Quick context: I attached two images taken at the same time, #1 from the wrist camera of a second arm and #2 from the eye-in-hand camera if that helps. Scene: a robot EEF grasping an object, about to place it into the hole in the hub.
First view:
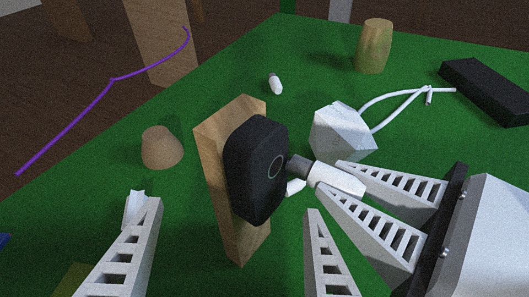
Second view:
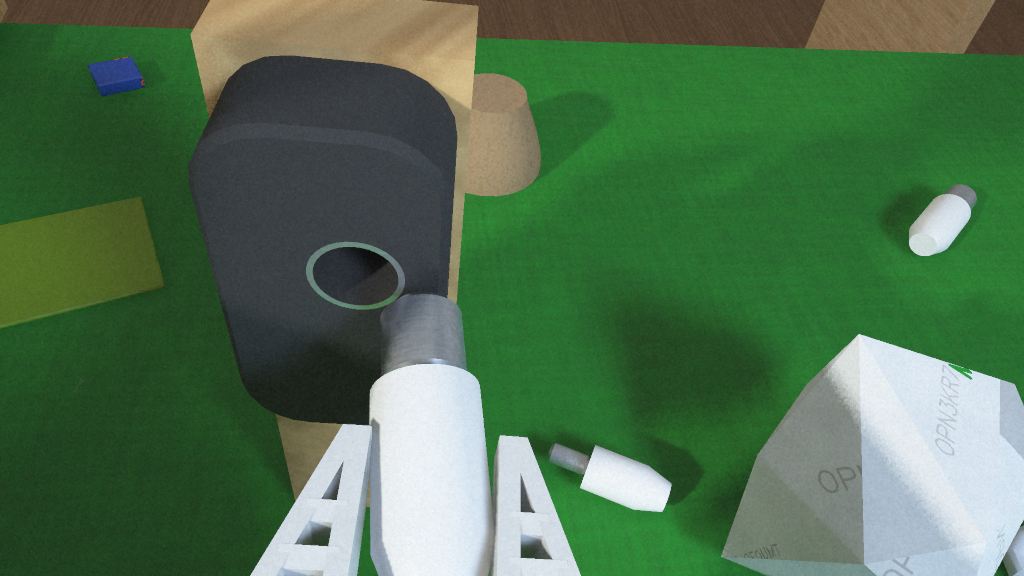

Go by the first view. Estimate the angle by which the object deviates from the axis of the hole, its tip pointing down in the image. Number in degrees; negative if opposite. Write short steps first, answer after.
Tip at (288, 162)
30 mm back along its center line: (339, 185)
If it were straight, that would be at (337, 186)
The difference has a component of 2.5 px up in the image
At about 1.93 px/mm, that's 2.5 / 1.93 = 1.3 mm
Its tail end leans asin(1.3 / 30) = 2° that way, so its tip points down in the image
Answer: 2
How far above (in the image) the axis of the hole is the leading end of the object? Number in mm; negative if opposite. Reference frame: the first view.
5.3
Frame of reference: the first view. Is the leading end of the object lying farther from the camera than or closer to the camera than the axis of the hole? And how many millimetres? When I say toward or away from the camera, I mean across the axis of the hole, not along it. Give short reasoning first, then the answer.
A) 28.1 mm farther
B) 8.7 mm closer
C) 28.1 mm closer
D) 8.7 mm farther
The first view: tip at (288, 162), hole at (275, 166)
The second view: tip at (420, 308), hole at (355, 277)
Let g be the gap along the axis, d the offset away from the first view's camera, and s the offset downward in the first view
s ≈ -5.3 mm
In the first view it looks 5.2 mm out along the axis: 0.92 g + 0.39 d + 0.01 s = 5.2
In the second view it looks 10.0 mm across the axis (right is positive): 0.74 d - 0.67 s = 10.0
Solving: g = 2.0 mm, d = 8.7 mm
Answer: D
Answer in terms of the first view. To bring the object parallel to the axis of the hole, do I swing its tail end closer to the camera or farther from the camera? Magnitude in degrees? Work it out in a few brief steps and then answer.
If it were straight, the object would be seen about 69° from end-on
It's seen about 78° from end-on
Its tail end leans 78 - 69 = 9° farther from the camera, so its tip points closer to the camera
Answer: Closer, 9 degrees
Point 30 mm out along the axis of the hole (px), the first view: (326, 192)
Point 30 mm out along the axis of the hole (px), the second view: (319, 463)
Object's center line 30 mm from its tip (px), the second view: (431, 506)
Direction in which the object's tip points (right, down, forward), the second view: [-0.12, -0.80, 0.59]
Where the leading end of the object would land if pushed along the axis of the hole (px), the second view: (421, 298)
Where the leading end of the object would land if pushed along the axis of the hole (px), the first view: (285, 160)
